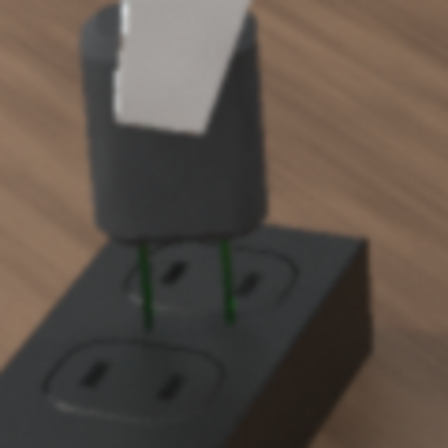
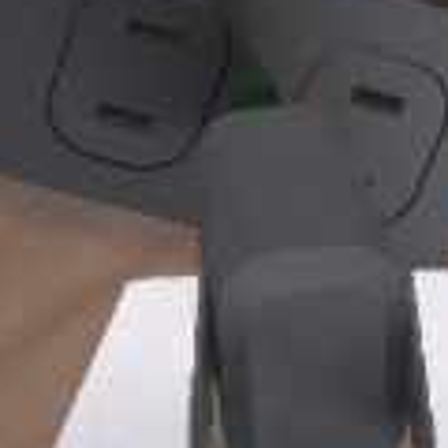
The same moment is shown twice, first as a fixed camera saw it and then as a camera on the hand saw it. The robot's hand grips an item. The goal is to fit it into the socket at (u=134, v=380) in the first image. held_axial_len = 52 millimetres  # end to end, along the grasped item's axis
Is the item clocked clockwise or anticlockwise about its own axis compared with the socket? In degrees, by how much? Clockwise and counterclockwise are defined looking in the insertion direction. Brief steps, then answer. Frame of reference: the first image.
Across its tip, its midline runs from (144, 321) to (235, 316)
Matched to the socket, that would run from (148, 313) to (231, 325)
So it's rolled about 23° anticlockwise
Answer: 23 degrees anticlockwise

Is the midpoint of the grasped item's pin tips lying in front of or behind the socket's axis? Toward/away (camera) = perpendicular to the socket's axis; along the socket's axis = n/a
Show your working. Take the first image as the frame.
The first image: tip at (189, 319), socket at (134, 380)
The second image: tip at (254, 132), socket at (138, 77)
Let g be the gap along the axis, d the offset away from the first image's camera, and s the offset to the right in the first image
s ≈ 9.3 mm
In the first image it looks 8.8 mm out along the axis: 0.85 g + 0.53 d = 8.8
In the second image it looks 15.6 mm across the axis (right is positive): 0.99 d + 0.14 s = 15.6
Solving: g = 1.3 mm, d = 14.4 mm
Answer: Behind

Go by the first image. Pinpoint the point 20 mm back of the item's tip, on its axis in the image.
(181, 205)

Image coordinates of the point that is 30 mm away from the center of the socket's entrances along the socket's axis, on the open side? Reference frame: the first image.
(120, 209)

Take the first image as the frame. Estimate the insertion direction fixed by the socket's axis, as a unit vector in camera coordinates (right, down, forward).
[0.08, 0.89, 0.44]

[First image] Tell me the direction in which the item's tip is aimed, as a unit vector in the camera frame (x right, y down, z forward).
[0.08, 0.91, 0.40]

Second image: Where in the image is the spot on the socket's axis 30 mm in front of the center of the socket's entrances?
(135, 196)

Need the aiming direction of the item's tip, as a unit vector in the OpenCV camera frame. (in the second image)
[-0.12, -0.29, 0.95]

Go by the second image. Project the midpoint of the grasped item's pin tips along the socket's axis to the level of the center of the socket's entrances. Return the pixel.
(253, 127)

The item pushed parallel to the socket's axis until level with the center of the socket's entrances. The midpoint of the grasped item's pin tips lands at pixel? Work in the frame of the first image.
(190, 326)

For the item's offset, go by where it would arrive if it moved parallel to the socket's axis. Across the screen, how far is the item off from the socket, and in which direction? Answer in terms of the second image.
14.8 mm to the right

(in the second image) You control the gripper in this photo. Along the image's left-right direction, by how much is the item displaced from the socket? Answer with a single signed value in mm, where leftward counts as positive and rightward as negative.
-14.8 mm
